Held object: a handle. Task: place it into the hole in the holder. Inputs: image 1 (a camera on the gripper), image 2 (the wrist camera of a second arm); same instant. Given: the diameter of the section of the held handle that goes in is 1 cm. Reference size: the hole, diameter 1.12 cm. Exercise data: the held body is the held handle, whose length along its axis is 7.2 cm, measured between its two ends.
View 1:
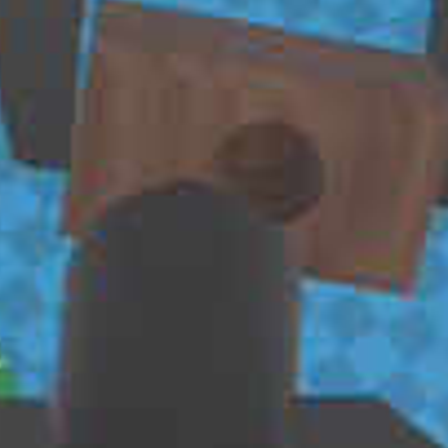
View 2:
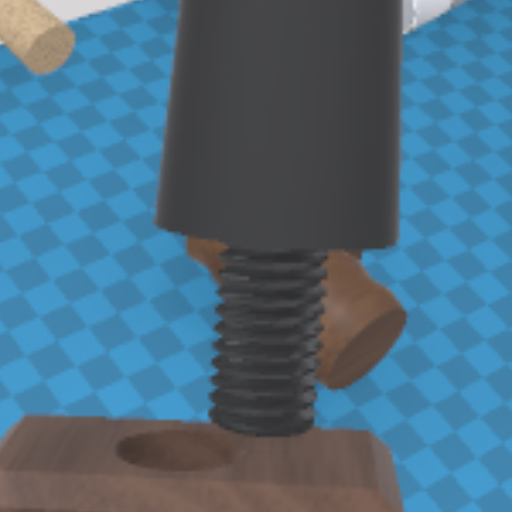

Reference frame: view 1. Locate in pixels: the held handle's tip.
(186, 224)
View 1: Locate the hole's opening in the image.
(268, 174)
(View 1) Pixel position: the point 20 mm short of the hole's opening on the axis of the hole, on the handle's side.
(282, 253)
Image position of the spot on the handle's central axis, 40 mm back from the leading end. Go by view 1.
(173, 419)
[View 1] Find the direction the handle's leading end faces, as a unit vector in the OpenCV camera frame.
[0.07, -0.44, 0.90]
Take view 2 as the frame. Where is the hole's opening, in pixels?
(178, 449)
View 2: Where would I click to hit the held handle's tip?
(261, 421)
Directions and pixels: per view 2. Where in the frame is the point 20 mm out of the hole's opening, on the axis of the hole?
(183, 219)
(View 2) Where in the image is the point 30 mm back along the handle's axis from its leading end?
(286, 87)
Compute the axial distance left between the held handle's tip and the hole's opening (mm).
1.0 mm
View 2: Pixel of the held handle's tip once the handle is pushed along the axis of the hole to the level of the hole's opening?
(260, 432)
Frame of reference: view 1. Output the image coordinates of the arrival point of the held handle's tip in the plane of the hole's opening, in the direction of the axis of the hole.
(186, 220)
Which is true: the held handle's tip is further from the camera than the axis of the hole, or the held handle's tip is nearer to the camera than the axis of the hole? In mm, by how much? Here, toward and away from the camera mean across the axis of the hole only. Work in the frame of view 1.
further, 3.9 mm
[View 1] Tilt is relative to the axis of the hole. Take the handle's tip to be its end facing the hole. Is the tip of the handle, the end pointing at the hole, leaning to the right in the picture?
Yes
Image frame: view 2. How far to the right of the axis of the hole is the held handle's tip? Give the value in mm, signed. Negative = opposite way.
7.2
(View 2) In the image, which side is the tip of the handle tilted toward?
Left
